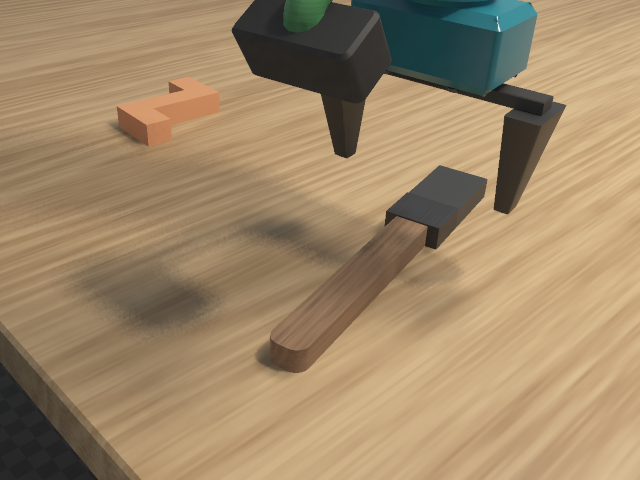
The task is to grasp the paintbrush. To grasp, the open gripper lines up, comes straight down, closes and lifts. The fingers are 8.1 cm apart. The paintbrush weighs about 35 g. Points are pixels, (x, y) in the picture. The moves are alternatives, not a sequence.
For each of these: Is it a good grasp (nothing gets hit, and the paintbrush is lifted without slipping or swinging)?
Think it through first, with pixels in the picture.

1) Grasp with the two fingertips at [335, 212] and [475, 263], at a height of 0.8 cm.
Way in: clear.
The fingers overlap it by 0.4 cm from their tips.
Width at the pads: 1.7 cm
Once gripped, the pads press on it head-on.
Weight: about 35 g
Center of mass: [400, 240], 0.1 cm horizontally from the middle of where it's gripped
The pads can hold that.
Answer: Yes

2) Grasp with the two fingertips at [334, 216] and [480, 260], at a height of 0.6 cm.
Way in: clear.
The fingers overlap it by 0.6 cm from their tips.
Width at the pads: 1.8 cm
Once gripped, the pads press on it head-on.
Weight: about 35 g
Center of mass: [400, 240], 0.4 cm horizontally from the middle of where it's gripped
The pads can hold that.
Answer: Yes

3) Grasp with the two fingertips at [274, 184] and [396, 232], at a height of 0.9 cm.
Way in: a finger hits the paintbrush at [393, 231].
Answer: No

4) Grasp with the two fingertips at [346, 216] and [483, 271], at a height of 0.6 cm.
Way in: clear.
The fingers overlap it by 0.6 cm from their tips.
Width at the pads: 1.7 cm
Once gripped, the pads press on it head-on.
Weight: about 35 g
Center of mass: [400, 240], 0.3 cm horizontally from the middle of where it's gripped
The pads can hold that.
Answer: Yes

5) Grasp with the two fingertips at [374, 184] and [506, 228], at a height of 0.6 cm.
Way in: clear.
The fingers overlap it by 0.6 cm from their tips.
Width at the pads: 3.0 cm
Once gripped, the pads press on it head-on.
Weight: about 35 g
Center of mass: [400, 240], 4.6 cm horizontally from the middle of where it's gripped
The pads can hold that.
Answer: Yes

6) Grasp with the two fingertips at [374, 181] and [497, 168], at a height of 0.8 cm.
Way in: clear.
The fingers overlap it by 0.4 cm from their tips.
They meet a corner or a slope.
That's too steep for friction to hold.
Answer: No
